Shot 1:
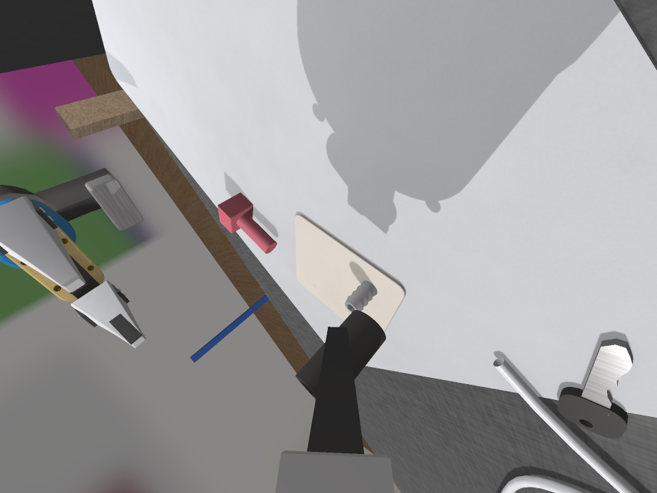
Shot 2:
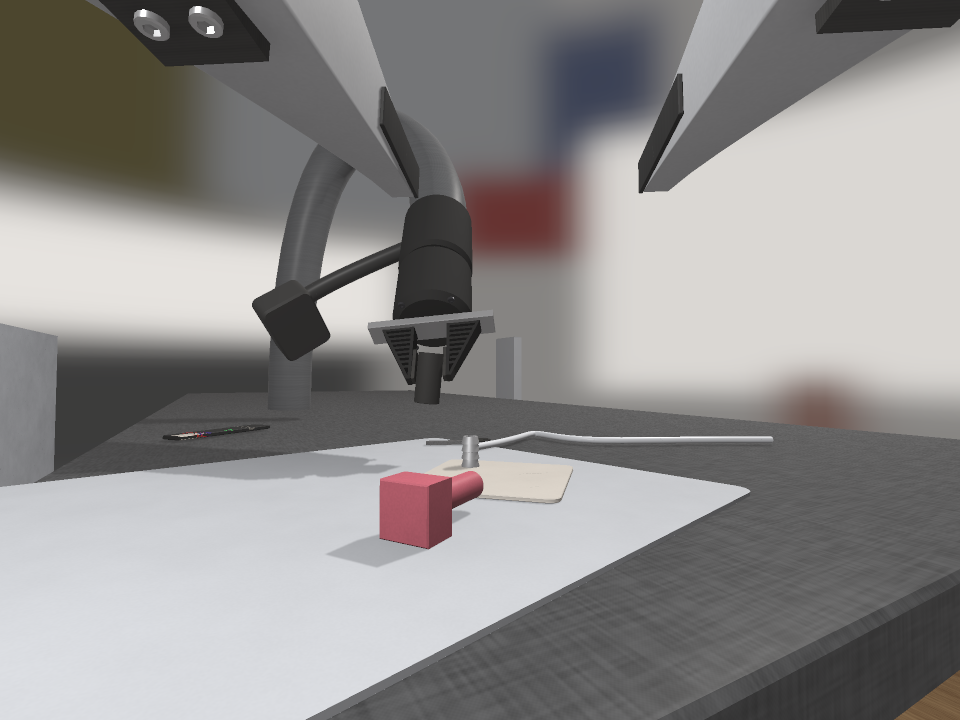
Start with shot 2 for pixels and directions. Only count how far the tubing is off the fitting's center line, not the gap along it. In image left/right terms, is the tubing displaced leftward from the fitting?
Yes
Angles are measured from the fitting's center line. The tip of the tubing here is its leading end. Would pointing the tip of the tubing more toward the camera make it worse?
No
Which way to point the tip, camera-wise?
Toward the camera.
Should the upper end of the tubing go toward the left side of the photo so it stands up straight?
Yes
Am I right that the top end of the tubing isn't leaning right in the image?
No
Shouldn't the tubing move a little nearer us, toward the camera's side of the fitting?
Yes
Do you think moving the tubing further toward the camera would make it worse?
No
